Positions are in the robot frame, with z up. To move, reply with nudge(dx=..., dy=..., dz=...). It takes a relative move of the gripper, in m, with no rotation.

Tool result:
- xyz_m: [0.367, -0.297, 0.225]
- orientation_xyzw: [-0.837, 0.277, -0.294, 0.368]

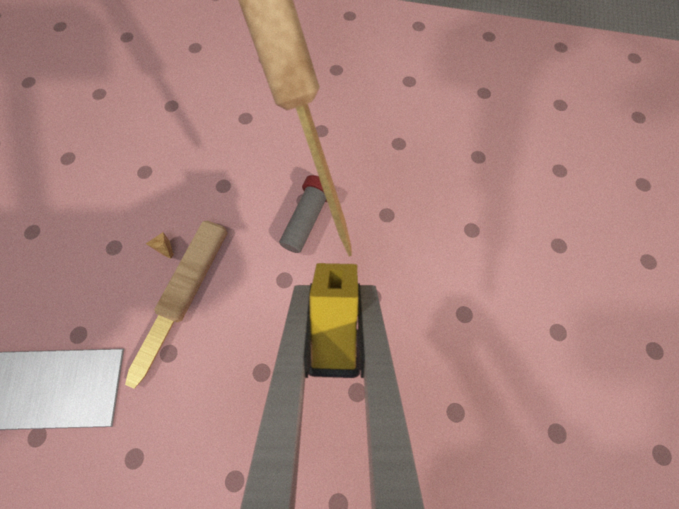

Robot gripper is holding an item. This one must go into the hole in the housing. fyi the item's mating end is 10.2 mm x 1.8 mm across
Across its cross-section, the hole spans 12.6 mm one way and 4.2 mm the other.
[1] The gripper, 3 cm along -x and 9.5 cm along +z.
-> nudge(dx=-0.030, dy=0.000, dz=0.095)
